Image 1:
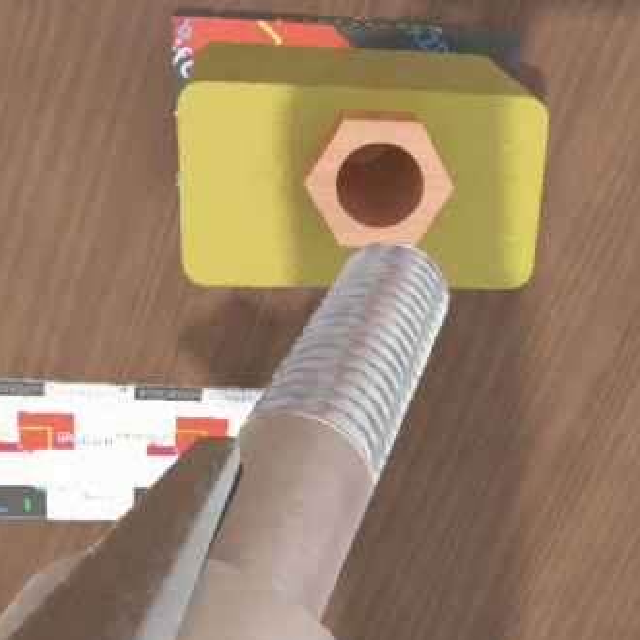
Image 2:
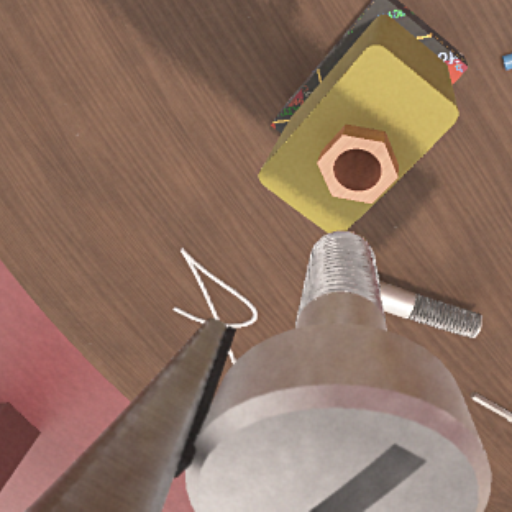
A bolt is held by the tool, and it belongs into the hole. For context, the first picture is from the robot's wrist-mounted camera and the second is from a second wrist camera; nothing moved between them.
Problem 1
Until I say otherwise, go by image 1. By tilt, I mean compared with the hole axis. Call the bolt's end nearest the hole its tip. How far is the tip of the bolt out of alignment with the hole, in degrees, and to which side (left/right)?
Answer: 21 degrees, right
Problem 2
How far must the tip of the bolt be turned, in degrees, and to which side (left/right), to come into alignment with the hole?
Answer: 21 degrees, left
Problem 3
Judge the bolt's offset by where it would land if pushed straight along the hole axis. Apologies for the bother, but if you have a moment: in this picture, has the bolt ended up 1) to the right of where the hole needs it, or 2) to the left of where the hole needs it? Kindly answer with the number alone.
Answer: 2
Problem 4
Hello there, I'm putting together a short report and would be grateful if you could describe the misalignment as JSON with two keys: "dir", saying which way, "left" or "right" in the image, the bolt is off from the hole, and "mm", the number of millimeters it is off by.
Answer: {"dir": "left", "mm": 3.7}
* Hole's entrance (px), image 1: (380, 185)
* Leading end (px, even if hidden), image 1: (395, 289)
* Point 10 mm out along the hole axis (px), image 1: (384, 197)
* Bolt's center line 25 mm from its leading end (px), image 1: (357, 362)
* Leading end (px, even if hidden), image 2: (342, 259)
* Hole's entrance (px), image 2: (357, 170)
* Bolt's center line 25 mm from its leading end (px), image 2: (342, 286)
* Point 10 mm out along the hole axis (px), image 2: (355, 181)
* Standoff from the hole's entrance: 66.7 mm
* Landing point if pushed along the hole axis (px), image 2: (362, 163)
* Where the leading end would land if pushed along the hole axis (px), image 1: (363, 187)
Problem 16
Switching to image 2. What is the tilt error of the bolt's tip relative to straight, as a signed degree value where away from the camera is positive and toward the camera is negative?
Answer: +21°
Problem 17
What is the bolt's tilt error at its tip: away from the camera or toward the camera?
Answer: The tip is off by 21° away from the camera.
